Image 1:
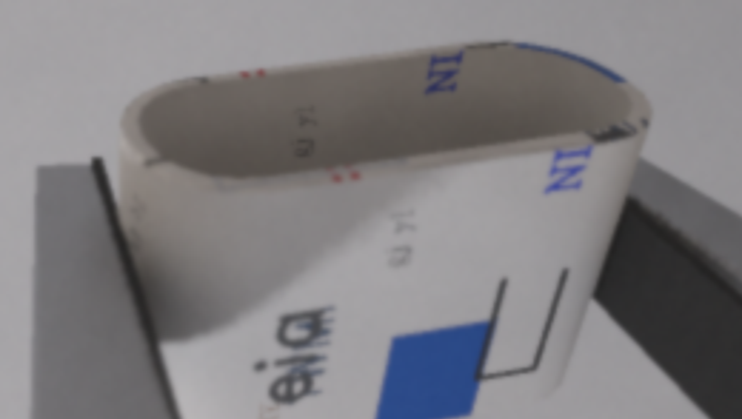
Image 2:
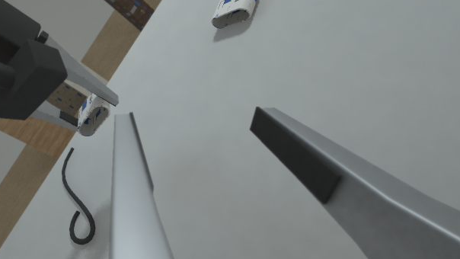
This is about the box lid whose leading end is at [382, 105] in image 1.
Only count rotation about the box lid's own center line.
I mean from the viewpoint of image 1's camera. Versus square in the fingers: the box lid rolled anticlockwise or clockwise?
Anticlockwise

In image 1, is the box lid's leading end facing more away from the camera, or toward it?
Toward

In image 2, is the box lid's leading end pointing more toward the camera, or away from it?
Toward

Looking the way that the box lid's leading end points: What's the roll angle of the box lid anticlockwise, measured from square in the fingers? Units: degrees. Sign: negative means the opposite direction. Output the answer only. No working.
-7

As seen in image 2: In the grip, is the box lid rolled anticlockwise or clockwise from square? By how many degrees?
7° anticlockwise
